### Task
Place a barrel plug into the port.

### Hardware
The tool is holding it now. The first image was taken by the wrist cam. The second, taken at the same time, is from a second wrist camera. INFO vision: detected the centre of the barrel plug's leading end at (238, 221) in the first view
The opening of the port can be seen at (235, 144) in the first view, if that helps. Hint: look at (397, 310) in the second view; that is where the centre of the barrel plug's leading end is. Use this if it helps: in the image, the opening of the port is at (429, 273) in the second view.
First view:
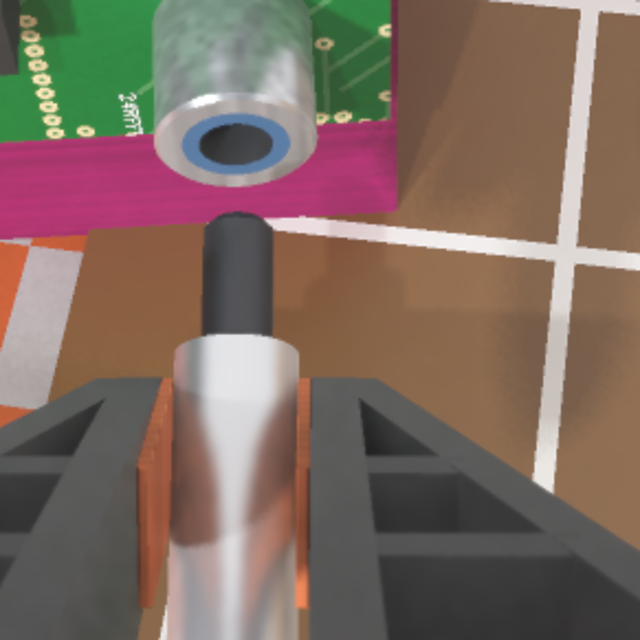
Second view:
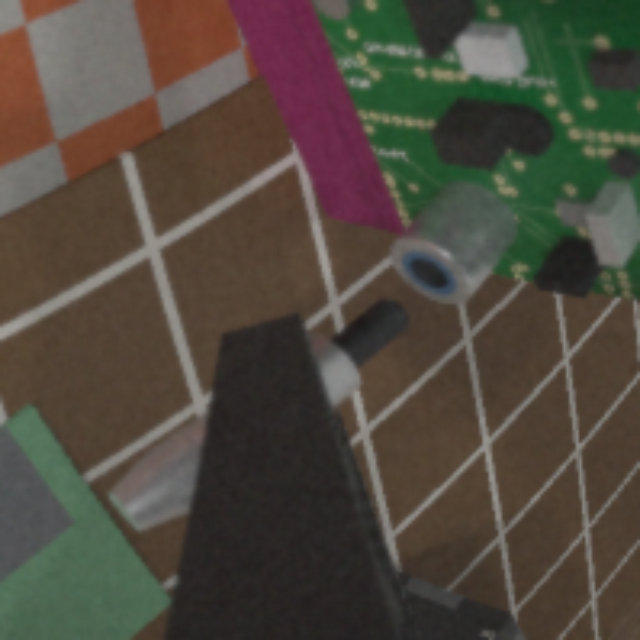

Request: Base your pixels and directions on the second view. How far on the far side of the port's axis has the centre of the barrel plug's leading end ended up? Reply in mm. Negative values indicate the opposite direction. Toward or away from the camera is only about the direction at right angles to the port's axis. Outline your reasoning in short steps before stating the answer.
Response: The second view: tip at (397, 310), port at (429, 273)
The first view: tip at (238, 221), port at (235, 144)
Let g be the gap along the axis, d the offset away from the second view's camera, and s the offset to the right in the second view
s ≈ 0.0 mm
In the second view it looks 6.3 mm out along the axis: 0.87 g + 0.49 d = 6.3
In the first view it looks 0.0 mm across the axis (right is positive): 0.79 d + 0.61 s = 0.0
Solving: g = 7.2 mm, d = 0.0 mm
=> 0.0
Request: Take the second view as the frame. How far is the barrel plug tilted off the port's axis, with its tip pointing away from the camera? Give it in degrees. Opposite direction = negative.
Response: -3
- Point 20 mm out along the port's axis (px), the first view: (243, 366)
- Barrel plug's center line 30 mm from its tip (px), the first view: (232, 603)
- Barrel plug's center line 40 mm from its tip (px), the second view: (146, 497)
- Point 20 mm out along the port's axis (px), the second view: (336, 378)
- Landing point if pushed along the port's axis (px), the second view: (428, 273)
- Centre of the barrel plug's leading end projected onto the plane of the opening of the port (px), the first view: (236, 144)
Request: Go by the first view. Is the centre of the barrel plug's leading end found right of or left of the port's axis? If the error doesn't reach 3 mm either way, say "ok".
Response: ok
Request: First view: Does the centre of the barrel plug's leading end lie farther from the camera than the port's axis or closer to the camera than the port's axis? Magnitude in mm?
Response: Farther, 0.1 mm
